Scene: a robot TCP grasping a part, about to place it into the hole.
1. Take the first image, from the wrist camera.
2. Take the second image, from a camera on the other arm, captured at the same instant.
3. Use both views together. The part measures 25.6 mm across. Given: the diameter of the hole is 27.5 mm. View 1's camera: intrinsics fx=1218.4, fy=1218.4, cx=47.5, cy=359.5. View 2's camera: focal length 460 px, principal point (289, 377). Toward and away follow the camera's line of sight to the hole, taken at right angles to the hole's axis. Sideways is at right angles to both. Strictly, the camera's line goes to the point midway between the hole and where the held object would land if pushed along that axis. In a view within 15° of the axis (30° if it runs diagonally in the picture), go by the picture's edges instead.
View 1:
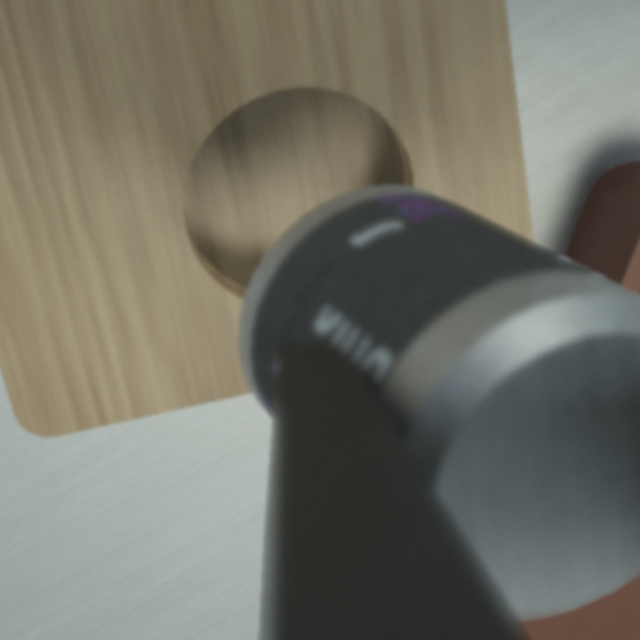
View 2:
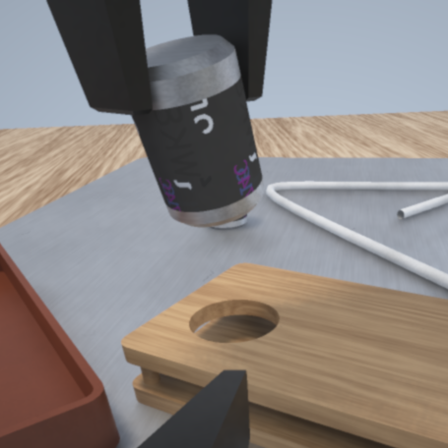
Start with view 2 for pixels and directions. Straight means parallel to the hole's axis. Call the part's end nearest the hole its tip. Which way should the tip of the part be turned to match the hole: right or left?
Left
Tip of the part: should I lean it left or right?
Left.
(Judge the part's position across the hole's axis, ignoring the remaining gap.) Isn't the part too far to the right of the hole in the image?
No
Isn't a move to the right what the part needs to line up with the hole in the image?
Yes
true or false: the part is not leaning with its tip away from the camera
false
